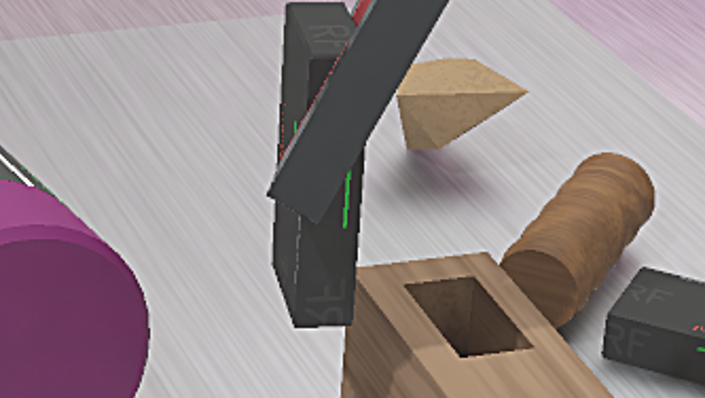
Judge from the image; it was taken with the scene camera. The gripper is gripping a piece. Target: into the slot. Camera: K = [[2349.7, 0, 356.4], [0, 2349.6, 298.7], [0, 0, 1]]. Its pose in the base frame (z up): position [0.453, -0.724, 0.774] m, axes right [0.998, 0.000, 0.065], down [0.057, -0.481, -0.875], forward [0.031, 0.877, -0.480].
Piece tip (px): (310, 296)
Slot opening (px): (467, 315)
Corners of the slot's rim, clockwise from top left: (402, 284), (474, 275), (535, 348), (460, 358)
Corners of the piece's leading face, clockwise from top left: (274, 267), (324, 265), (348, 326), (296, 328)
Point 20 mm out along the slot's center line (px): (476, 225)
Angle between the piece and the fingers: 24 degrees
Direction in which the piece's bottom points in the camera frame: [-0.06, 0.87, 0.48]
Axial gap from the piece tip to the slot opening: 5.1 mm
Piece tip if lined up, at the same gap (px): (469, 293)
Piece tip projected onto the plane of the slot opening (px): (309, 319)
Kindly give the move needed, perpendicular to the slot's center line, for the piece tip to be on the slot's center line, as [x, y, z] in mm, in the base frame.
[31.3, 5.0, 0.0]
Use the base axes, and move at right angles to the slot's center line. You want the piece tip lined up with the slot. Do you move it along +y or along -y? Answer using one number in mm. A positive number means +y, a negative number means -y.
+5.0
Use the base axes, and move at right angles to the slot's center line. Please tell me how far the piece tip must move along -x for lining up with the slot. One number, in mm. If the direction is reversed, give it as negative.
-31.3
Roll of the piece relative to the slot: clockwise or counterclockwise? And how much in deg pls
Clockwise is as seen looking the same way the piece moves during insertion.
Clockwise, 9 degrees
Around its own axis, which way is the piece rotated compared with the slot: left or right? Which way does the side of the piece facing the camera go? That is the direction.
Left
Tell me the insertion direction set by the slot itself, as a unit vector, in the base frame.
[0.00, 0.00, -1.00]
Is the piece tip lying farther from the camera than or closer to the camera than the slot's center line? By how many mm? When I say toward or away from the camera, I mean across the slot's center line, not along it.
Closer, 6.6 mm
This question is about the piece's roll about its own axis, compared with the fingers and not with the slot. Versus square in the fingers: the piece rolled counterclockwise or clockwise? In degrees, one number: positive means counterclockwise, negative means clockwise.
+20
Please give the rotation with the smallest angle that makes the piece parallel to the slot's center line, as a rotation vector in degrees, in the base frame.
[0, 0, 0]
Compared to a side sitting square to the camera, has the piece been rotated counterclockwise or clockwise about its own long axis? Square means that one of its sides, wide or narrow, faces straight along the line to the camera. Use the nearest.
Counterclockwise
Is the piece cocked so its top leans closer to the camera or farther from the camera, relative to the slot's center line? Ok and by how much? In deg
0 degrees
